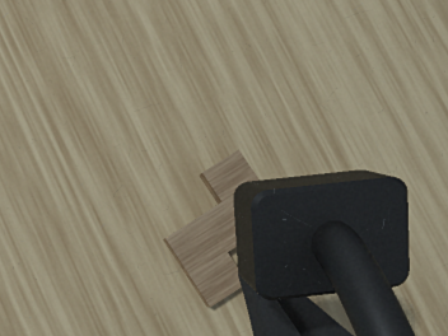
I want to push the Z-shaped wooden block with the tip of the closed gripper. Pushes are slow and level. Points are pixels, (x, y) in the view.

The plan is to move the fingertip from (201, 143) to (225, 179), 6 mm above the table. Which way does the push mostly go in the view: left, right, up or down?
down

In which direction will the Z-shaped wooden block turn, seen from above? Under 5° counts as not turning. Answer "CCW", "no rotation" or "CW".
CW
